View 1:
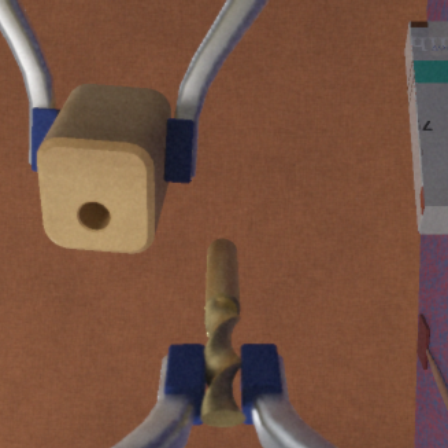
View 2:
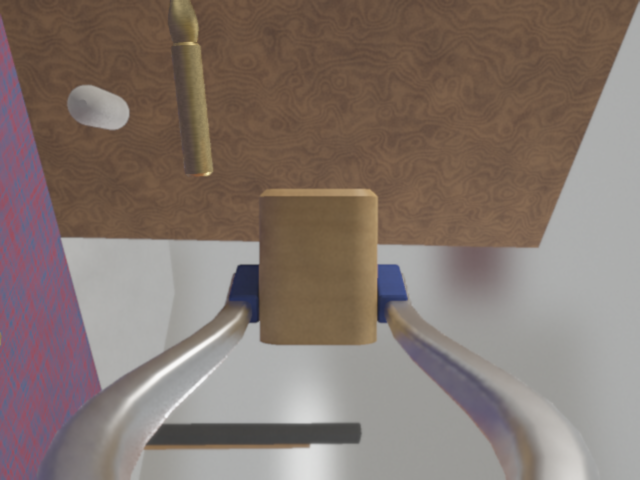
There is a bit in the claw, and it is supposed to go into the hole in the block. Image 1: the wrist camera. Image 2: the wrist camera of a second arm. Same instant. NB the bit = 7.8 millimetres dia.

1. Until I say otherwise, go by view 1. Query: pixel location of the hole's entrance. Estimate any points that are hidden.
[94, 217]

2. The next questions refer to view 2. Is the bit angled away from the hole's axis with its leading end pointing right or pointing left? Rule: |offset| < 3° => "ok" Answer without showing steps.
right

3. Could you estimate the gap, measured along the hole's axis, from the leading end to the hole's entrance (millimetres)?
5.2 mm

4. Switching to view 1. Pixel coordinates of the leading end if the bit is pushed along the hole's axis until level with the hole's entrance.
[223, 241]

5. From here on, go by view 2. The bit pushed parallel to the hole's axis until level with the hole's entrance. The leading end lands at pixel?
[199, 193]

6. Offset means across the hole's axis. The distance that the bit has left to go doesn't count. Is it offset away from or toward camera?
Away

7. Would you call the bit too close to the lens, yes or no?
No

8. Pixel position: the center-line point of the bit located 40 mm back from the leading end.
[183, 24]

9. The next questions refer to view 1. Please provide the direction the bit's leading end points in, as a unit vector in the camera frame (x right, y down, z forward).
[-0.02, -0.46, 0.89]

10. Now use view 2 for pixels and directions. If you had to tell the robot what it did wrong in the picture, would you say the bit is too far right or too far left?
I'd say it's too far left.

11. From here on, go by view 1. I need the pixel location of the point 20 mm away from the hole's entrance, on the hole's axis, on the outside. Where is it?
[78, 258]

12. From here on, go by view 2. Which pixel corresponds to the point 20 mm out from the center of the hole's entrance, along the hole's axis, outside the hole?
[320, 119]

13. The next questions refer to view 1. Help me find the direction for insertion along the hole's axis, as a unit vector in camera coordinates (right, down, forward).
[0.05, -0.61, 0.79]

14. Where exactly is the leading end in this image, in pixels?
[222, 251]

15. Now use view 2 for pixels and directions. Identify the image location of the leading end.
[199, 175]

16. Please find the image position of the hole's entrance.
[320, 192]

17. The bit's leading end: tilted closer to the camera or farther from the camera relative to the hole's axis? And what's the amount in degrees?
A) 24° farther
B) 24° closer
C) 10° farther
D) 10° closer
C

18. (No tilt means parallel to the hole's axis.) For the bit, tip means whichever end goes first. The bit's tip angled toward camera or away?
away

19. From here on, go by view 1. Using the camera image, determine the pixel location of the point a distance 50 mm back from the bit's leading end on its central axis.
[222, 342]

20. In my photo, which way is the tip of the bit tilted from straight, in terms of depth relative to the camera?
Away from the camera

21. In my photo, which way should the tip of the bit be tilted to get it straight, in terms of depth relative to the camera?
Toward the camera
